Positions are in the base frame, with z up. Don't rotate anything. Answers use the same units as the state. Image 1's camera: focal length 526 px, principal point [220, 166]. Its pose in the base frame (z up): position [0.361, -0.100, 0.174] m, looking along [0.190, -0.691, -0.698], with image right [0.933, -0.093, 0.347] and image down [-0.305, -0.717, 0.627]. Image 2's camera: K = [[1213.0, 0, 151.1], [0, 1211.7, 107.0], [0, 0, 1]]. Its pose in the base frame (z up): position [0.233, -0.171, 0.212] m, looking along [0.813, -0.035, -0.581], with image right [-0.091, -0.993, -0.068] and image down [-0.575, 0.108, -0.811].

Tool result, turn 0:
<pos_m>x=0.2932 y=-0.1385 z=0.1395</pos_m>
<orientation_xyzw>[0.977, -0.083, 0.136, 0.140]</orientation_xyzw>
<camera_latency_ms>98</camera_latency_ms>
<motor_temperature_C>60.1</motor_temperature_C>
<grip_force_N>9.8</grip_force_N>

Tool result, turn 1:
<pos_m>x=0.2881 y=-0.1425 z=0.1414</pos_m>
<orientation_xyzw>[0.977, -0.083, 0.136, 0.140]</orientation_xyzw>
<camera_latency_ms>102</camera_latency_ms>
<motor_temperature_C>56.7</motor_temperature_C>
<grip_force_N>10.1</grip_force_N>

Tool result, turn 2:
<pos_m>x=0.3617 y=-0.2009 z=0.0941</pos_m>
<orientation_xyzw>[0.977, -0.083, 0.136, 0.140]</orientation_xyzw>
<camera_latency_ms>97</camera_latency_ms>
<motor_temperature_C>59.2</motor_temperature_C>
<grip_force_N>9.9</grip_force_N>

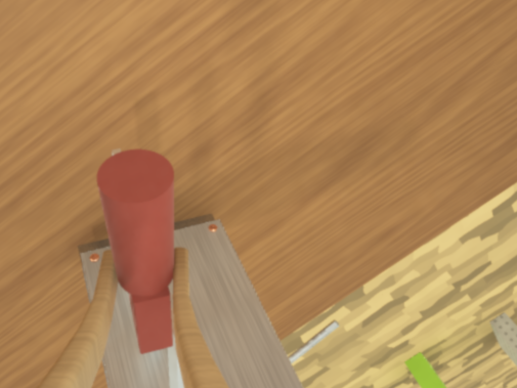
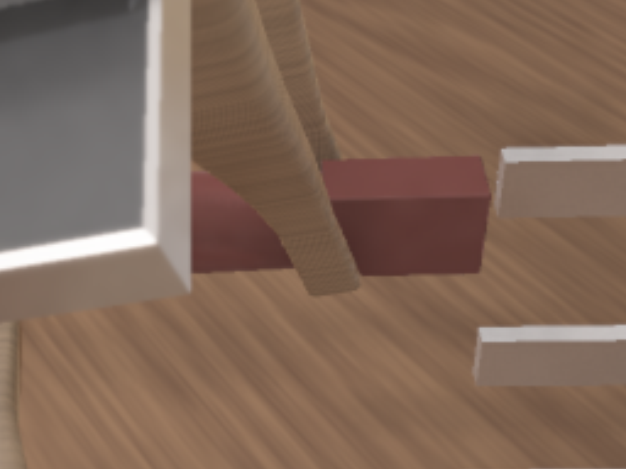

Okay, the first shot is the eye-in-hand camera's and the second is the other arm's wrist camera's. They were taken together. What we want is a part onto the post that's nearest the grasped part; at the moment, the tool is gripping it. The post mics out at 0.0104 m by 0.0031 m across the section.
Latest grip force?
9.9 N

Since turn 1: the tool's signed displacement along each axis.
x=0.0736 y=-0.0584 z=-0.0473

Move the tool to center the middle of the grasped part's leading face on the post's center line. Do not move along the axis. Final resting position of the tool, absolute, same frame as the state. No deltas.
x=0.3684 y=-0.2018 z=0.0941

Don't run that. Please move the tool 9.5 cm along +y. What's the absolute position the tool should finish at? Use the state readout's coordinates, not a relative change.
x=0.3617 y=-0.1059 z=0.0941
